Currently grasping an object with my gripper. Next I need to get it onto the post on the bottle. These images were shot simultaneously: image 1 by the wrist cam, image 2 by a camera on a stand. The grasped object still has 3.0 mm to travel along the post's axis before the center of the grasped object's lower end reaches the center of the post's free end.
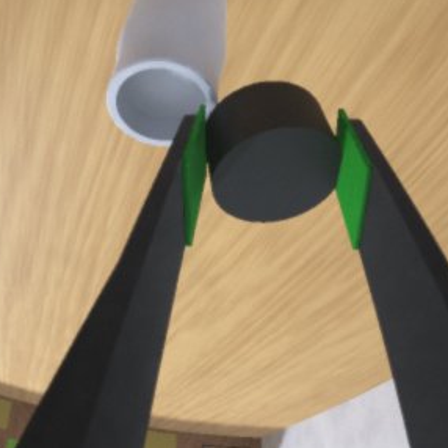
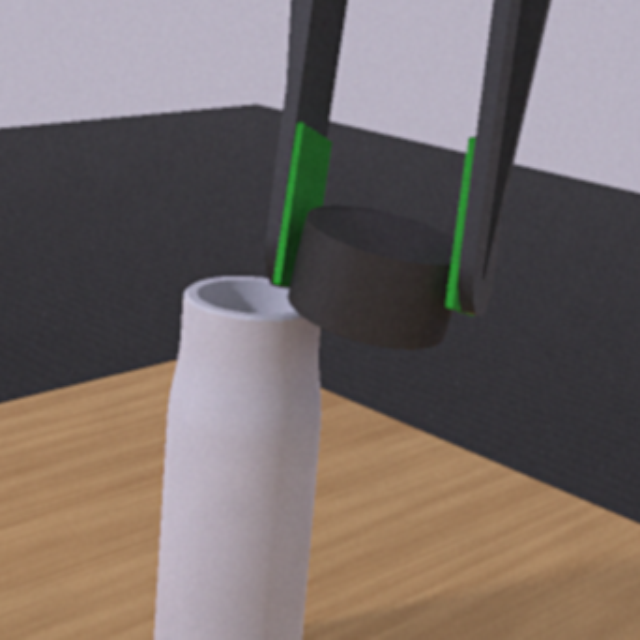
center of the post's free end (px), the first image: [161, 106]
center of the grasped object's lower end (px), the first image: [264, 131]
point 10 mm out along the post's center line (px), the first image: [157, 128]
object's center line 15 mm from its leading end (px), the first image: [275, 165]
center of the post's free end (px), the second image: [253, 296]
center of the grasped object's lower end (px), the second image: [365, 315]
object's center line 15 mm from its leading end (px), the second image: [381, 256]
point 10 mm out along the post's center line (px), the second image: [256, 257]
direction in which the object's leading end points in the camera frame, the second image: [-0.20, 0.94, 0.28]
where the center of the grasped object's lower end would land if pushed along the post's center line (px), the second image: [364, 327]
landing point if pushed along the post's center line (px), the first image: [263, 124]

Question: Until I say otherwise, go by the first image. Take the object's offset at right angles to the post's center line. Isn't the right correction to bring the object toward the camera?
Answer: Yes

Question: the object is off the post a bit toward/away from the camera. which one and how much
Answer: away, 5.2 mm

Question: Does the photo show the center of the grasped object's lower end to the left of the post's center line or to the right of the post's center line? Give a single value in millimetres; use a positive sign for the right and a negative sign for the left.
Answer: 31.5

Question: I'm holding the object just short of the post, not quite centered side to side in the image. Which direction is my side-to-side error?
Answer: Rightward.

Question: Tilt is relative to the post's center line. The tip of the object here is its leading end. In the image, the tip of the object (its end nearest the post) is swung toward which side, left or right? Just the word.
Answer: left

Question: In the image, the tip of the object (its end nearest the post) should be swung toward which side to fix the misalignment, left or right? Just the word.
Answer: right
